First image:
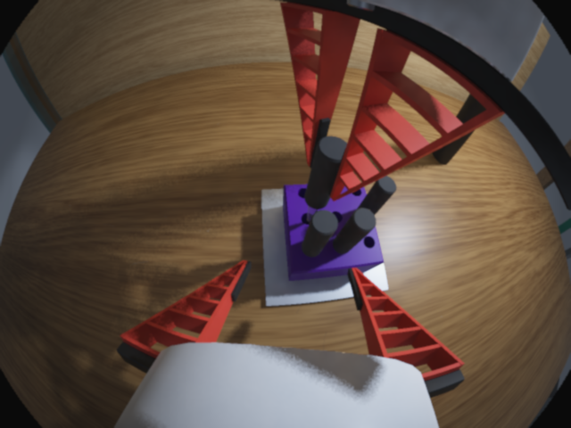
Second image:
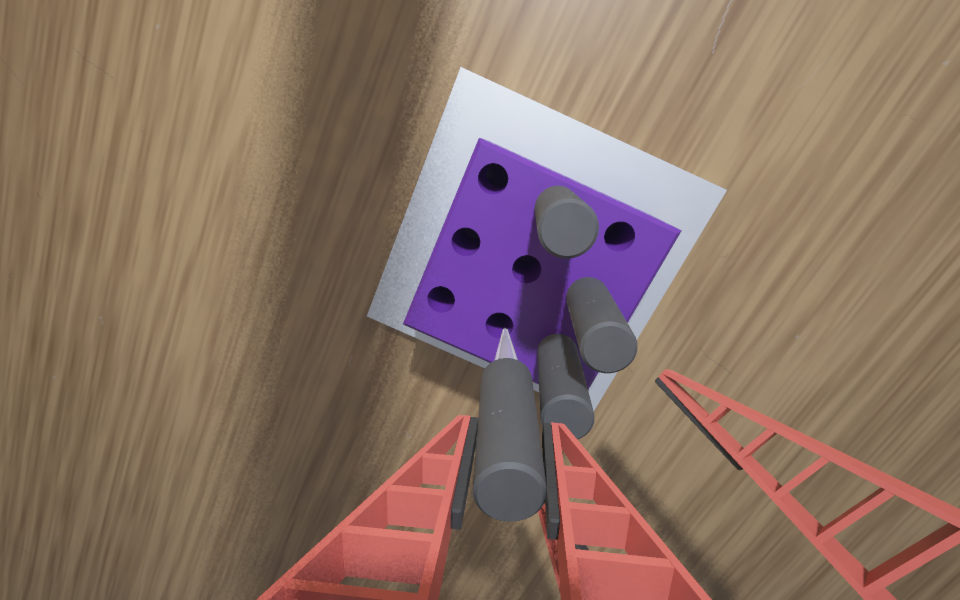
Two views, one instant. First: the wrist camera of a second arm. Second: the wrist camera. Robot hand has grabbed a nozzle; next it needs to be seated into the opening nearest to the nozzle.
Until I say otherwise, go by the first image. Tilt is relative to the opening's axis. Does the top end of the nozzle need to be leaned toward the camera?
No
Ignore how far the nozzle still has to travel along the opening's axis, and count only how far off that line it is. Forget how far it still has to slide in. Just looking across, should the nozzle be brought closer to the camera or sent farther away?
farther away
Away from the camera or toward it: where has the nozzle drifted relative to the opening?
Toward it
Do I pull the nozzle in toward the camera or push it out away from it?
Push it out away from the camera, 2.6 mm.
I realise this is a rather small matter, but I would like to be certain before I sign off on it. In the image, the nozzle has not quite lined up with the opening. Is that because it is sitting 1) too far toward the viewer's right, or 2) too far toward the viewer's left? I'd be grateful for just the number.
1
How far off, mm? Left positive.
-1.0 mm
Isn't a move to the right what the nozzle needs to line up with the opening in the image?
No
